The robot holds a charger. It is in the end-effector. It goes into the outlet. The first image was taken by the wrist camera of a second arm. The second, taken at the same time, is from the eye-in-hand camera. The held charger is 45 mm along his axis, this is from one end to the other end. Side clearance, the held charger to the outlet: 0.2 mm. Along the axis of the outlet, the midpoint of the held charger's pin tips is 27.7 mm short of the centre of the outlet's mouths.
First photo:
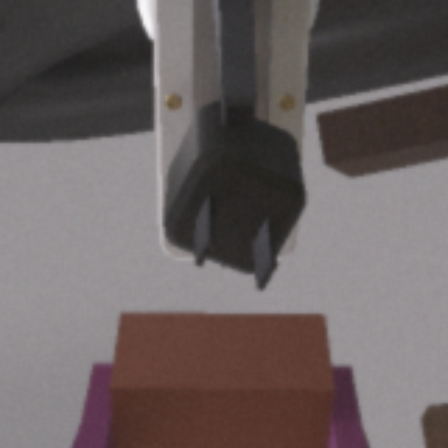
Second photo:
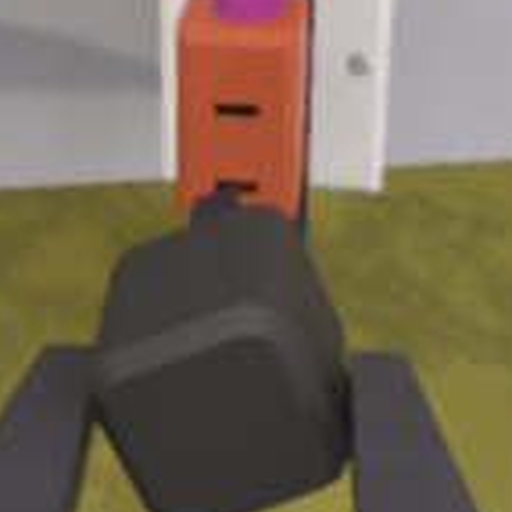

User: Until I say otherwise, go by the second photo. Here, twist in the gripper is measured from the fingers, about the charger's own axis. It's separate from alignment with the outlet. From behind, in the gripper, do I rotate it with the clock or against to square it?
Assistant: with

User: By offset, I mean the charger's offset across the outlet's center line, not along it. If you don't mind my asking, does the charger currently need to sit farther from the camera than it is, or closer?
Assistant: farther

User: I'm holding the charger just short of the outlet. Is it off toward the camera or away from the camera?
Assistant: It's off toward the camera.

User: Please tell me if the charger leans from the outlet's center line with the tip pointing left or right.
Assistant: Left

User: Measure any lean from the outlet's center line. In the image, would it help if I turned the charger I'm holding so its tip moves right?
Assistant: Yes

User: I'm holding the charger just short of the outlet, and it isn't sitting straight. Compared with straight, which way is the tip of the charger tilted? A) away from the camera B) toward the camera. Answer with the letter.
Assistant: A

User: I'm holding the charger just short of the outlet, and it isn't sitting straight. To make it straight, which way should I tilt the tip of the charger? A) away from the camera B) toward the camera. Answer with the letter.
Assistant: B

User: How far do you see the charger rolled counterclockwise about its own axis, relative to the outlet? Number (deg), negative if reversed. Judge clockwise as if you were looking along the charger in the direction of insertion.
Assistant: 24
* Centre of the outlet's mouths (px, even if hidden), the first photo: (240, 353)
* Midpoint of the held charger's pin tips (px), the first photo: (236, 266)
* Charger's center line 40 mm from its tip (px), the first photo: (232, 169)
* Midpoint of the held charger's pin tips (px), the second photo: (235, 233)
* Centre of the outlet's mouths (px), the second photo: (237, 148)
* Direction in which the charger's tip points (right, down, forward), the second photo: [-0.02, -0.36, 0.93]
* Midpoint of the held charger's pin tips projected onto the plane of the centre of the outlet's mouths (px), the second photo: (254, 146)
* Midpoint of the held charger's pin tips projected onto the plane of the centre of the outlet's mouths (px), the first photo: (237, 365)
